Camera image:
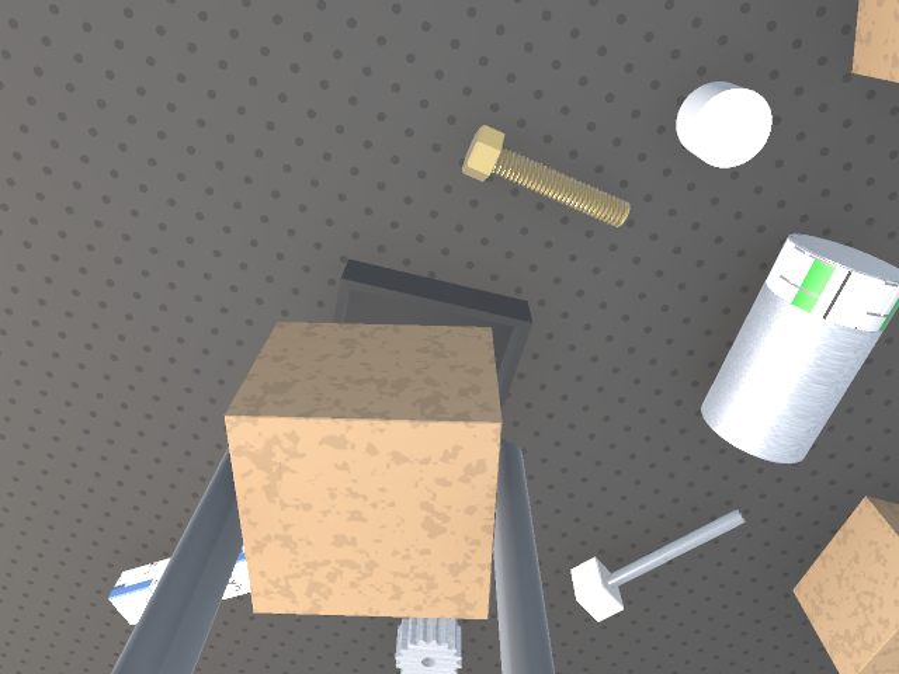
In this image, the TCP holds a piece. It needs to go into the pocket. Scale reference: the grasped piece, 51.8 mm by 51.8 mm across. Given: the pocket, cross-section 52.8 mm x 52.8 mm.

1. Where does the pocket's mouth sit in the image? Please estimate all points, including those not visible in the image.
[416, 382]
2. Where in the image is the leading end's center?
[386, 414]
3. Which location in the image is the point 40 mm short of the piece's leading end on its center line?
[367, 522]
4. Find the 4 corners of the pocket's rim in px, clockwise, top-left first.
[348, 288], [521, 328], [475, 464], [319, 431]
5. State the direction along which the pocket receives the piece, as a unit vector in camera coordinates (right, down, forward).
[0.02, -0.46, 0.89]
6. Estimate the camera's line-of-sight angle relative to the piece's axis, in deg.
33.8 degrees
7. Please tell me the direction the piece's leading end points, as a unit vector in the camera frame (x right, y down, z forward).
[0.02, -0.44, 0.90]
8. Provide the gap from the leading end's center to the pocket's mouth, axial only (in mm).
34 mm
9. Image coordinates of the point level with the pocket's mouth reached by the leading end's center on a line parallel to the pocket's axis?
[396, 350]
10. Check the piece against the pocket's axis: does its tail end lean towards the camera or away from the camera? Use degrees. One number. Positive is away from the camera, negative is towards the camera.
-1.3
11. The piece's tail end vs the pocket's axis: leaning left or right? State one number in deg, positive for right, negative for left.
-0.2
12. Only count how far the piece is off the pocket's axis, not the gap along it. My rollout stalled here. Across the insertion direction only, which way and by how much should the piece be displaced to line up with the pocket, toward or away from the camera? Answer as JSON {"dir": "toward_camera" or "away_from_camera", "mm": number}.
{"dir": "away_from_camera", "mm": 11}
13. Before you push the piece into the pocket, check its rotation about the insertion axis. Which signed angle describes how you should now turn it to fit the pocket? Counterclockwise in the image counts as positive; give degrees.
-12.9°
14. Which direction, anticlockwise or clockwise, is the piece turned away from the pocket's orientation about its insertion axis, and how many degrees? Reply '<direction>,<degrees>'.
anticlockwise,12.9
